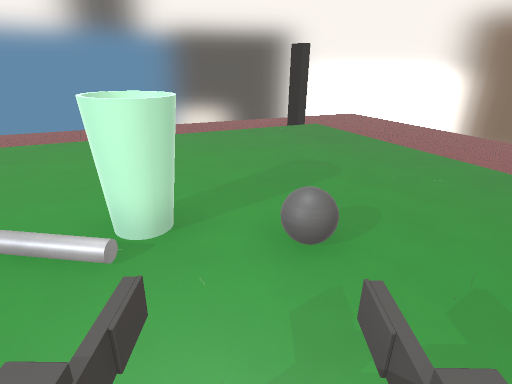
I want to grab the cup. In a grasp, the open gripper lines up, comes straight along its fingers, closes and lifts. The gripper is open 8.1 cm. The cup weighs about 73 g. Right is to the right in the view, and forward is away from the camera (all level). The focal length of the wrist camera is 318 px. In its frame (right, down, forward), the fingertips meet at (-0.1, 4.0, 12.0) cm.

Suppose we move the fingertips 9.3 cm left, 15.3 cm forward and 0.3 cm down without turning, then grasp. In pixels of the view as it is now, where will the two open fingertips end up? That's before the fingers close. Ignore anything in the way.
(93, 171) and (191, 173)

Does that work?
Yes
